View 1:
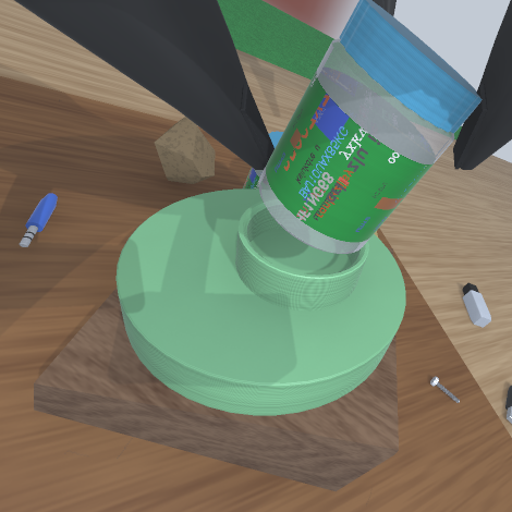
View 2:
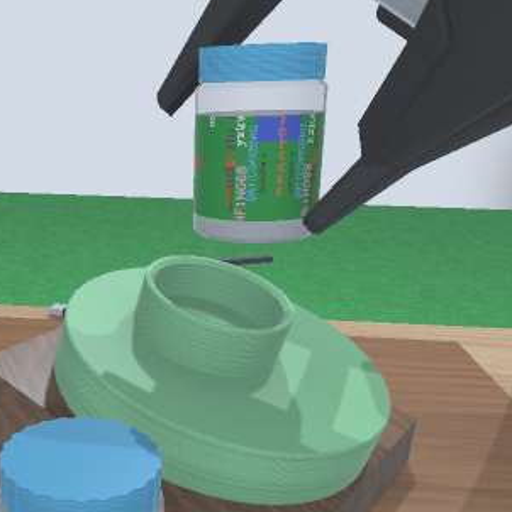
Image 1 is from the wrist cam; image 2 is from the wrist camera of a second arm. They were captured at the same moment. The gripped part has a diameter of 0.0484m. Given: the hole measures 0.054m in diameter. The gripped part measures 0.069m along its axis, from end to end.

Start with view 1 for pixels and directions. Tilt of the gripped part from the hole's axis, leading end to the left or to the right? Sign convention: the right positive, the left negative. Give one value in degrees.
-18
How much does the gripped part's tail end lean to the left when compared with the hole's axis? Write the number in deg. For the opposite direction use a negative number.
-18
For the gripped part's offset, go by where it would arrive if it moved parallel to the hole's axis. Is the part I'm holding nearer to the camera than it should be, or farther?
It's nearer than it should be.
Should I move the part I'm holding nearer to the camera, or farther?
I should move it farther.
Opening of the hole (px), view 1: (306, 232)
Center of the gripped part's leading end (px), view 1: (314, 211)
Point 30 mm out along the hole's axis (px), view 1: (319, 176)
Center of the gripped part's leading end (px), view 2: (253, 231)
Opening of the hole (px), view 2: (220, 290)
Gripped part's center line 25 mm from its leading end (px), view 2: (256, 167)
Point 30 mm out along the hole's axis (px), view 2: (244, 221)
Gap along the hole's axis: 2.23 cm
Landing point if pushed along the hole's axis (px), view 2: (236, 280)
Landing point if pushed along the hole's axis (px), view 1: (304, 253)
